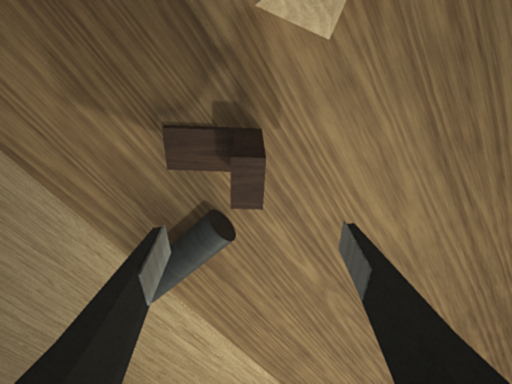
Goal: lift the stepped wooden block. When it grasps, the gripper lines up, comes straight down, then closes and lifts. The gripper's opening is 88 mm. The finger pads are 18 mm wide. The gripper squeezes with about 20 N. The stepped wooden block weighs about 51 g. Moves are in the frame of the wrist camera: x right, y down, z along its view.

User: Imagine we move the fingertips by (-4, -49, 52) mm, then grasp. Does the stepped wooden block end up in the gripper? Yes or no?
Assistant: Yes

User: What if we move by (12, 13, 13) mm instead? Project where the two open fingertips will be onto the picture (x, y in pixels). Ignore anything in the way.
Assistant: (198, 258) and (354, 254)

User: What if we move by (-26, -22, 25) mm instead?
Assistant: (138, 196) and (283, 193)
